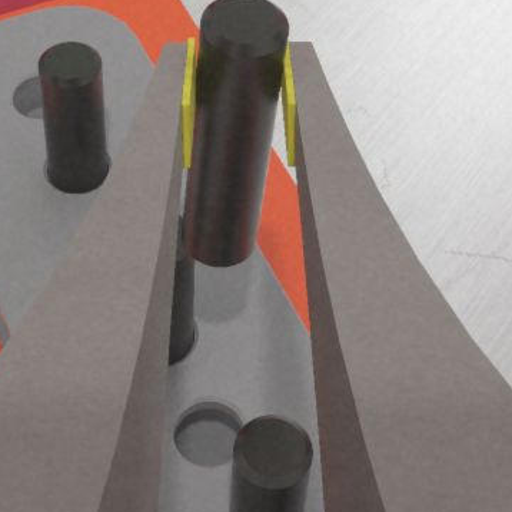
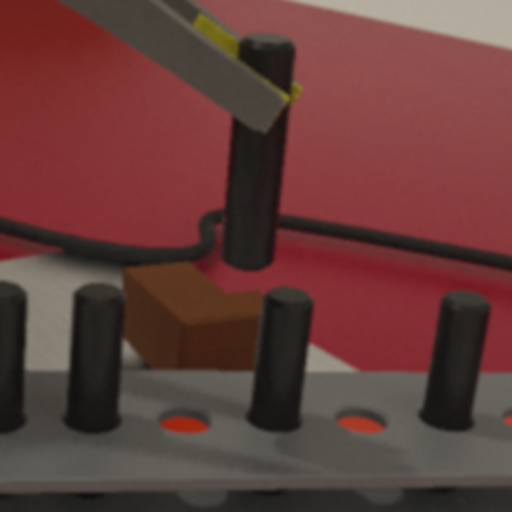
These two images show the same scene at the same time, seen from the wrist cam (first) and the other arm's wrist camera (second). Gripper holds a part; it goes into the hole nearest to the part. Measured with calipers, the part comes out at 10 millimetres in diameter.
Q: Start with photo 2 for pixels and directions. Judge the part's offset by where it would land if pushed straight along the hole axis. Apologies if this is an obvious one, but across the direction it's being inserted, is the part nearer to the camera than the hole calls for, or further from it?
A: nearer
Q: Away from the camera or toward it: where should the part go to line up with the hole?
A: Away from it
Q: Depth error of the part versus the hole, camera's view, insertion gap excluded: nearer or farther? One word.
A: nearer
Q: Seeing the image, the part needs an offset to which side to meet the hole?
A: The left
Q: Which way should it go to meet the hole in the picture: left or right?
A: Left
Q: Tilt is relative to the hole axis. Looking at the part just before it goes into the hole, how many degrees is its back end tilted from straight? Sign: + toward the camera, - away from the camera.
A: +3°
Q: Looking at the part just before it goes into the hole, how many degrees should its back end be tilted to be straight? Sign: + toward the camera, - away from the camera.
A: -3°
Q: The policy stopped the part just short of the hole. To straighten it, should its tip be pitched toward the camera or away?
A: Its tip should be pitched toward the camera.
